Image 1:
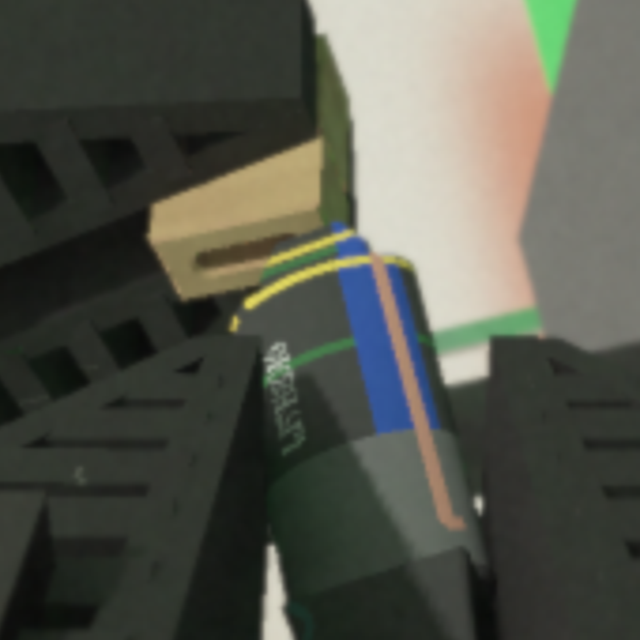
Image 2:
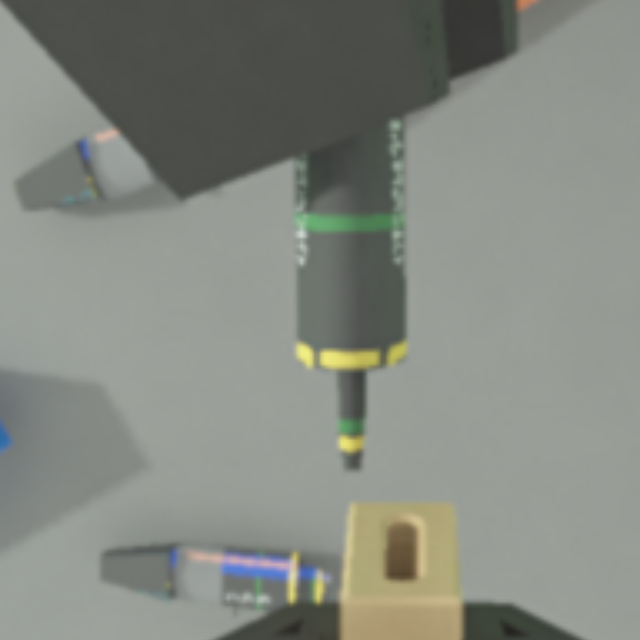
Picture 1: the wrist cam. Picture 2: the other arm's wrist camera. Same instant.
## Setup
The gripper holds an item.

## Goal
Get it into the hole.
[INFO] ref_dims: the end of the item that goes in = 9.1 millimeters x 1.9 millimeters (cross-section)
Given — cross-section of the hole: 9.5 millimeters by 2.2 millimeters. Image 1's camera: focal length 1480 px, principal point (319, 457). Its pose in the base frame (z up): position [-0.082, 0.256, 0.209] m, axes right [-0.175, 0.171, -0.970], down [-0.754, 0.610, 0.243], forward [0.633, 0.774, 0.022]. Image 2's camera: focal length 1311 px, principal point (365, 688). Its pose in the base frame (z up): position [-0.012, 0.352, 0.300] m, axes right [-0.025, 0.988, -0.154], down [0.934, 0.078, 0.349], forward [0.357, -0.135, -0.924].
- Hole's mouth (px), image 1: (248, 255)
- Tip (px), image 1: (309, 237)
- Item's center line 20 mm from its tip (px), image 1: (350, 418)
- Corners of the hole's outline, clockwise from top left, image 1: (191, 257), (297, 234), (305, 253), (201, 275)
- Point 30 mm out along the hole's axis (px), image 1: (225, 549)
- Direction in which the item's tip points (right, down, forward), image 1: [-0.15, -0.74, 0.65]
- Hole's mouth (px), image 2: (402, 546)
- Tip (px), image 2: (353, 462)
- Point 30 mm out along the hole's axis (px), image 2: (406, 62)
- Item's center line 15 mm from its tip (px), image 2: (350, 239)
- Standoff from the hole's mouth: 3.3 mm
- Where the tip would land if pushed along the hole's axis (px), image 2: (353, 505)
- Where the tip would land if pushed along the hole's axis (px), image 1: (310, 209)
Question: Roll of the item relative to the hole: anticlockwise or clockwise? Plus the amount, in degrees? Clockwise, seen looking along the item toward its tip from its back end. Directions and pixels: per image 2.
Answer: 1° anticlockwise
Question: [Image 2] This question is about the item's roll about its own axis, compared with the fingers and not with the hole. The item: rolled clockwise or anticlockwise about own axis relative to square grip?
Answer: Anticlockwise
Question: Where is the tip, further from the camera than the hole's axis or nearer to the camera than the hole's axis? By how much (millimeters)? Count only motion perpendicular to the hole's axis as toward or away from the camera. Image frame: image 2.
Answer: 6.7 mm further
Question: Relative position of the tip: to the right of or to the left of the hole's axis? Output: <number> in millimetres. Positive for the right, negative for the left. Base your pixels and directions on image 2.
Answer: -3.4
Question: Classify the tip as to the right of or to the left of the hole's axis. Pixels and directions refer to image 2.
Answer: Left
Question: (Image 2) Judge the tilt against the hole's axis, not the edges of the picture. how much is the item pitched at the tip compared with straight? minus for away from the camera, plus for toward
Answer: +11°
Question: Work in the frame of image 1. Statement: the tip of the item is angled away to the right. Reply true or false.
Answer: false
